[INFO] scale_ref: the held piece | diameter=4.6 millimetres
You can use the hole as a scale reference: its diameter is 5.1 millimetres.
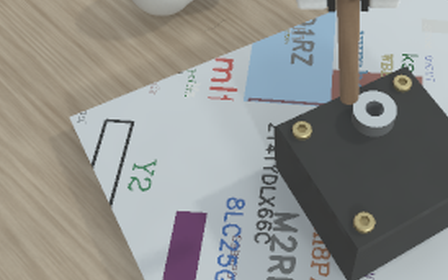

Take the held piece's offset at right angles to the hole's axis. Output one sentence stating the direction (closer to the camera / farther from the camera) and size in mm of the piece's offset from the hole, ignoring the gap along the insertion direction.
The piece is 7 mm closer to the camera.
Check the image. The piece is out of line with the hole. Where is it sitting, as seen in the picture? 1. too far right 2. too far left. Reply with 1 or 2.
2
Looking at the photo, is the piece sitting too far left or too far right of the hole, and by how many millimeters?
Too far left, 7 mm
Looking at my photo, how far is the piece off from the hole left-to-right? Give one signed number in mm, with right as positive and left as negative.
-7 mm
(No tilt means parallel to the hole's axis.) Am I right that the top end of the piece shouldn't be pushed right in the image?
No
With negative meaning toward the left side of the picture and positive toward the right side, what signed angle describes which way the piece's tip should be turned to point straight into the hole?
-5°
